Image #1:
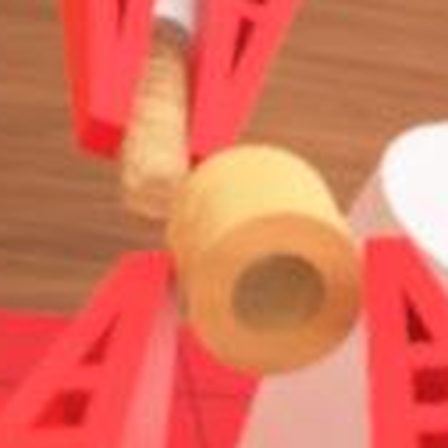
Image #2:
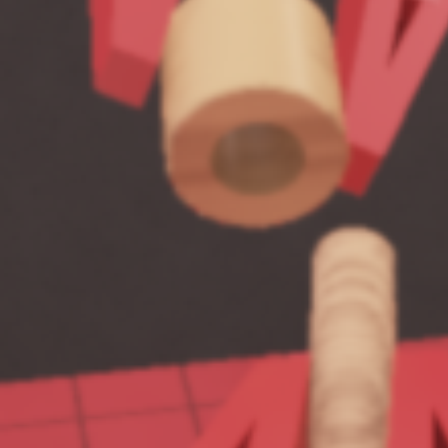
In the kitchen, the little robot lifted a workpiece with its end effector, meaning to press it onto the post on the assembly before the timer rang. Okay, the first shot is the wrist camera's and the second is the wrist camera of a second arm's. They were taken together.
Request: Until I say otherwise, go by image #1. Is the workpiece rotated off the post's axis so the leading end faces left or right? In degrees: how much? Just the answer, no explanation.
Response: 7° left
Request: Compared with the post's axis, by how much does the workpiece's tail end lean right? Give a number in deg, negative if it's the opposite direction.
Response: 7
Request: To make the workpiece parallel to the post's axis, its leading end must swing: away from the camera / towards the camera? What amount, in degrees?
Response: 1° towards
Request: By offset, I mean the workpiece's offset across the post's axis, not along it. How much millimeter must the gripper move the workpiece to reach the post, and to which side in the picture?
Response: 9 mm to the left
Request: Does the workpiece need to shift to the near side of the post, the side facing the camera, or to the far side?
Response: far
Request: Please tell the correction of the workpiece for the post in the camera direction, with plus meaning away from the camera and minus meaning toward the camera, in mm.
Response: +1 mm
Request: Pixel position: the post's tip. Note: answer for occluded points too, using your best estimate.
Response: [155, 198]
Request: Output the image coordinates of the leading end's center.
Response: [249, 223]
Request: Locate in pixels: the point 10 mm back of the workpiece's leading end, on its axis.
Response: [267, 268]
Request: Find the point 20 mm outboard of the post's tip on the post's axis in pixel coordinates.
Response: [153, 290]
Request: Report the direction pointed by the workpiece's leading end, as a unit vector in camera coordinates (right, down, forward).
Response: [-0.19, -0.49, 0.85]
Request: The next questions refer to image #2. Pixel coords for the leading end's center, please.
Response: [258, 160]
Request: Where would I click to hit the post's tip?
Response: [354, 251]
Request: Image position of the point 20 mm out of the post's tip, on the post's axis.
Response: [355, 114]
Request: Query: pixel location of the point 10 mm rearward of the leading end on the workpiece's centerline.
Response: [250, 89]
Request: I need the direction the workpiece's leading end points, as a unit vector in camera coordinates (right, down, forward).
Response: [0.11, 0.78, -0.62]
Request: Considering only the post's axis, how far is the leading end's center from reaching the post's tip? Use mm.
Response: 8 mm
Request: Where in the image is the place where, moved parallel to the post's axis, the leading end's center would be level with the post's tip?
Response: [253, 219]
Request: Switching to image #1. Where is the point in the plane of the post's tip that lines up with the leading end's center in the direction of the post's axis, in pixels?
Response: [245, 188]
